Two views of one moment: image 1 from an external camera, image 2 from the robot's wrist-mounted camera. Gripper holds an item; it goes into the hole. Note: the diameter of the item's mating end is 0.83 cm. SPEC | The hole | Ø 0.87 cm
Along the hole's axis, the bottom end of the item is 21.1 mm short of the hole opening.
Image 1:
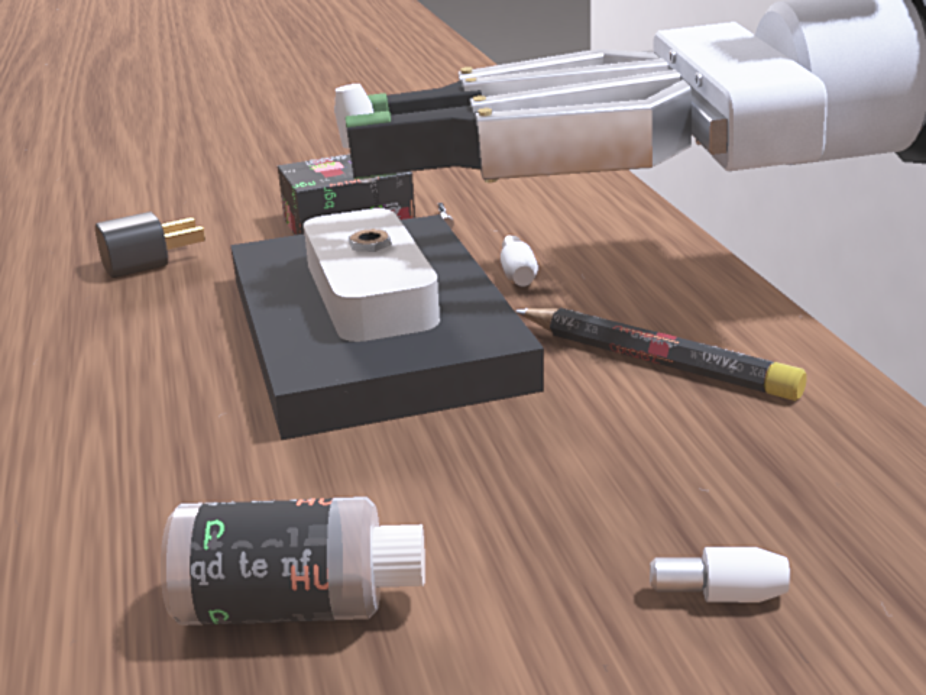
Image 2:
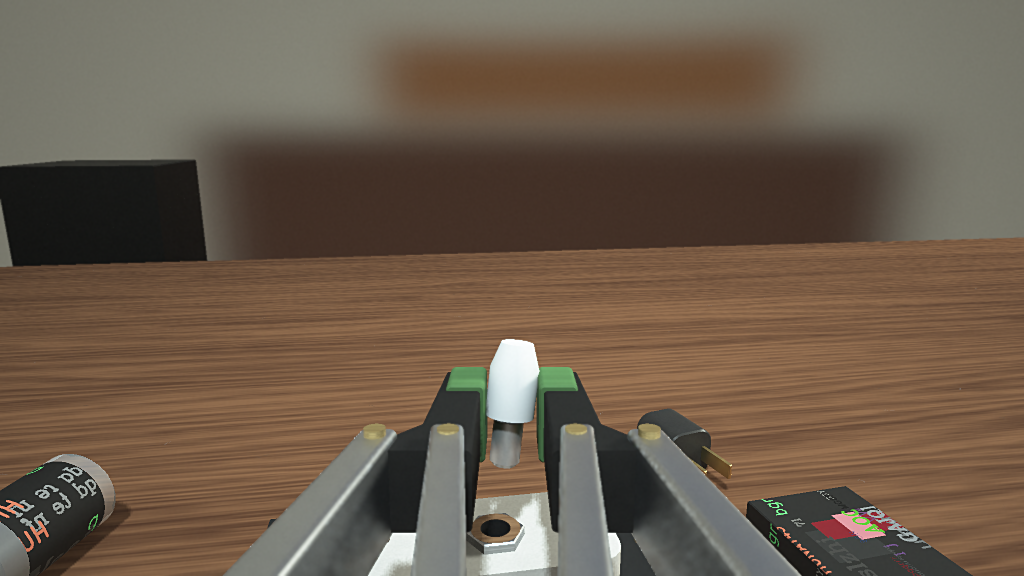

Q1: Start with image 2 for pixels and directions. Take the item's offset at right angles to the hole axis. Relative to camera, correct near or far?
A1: Far
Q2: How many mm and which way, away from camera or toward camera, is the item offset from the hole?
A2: 1.8 mm toward the camera.
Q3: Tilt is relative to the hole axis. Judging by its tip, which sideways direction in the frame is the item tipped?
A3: Left
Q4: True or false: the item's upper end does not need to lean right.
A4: true
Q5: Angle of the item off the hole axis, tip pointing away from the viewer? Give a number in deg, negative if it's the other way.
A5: -8
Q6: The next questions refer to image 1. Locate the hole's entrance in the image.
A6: (369, 236)
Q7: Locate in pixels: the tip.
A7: (369, 180)
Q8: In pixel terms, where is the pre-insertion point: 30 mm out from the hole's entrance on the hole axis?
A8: (362, 159)
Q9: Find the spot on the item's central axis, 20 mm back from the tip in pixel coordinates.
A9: (357, 126)
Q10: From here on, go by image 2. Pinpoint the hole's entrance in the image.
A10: (495, 528)
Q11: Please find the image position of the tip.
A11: (503, 464)
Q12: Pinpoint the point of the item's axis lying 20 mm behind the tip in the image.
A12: (511, 393)
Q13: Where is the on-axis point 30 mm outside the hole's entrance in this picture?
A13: (494, 431)
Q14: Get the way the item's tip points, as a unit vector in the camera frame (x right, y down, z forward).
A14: [-0.11, 0.99, 0.10]
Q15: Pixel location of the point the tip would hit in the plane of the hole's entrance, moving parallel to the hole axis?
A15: (504, 531)
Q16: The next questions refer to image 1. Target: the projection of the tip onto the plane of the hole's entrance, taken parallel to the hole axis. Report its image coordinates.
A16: (373, 233)
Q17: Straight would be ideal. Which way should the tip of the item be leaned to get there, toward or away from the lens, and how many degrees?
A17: Away from the lens, 6°
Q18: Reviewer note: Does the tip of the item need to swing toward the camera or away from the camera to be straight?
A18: The tip needs to swing 6° away from the camera.
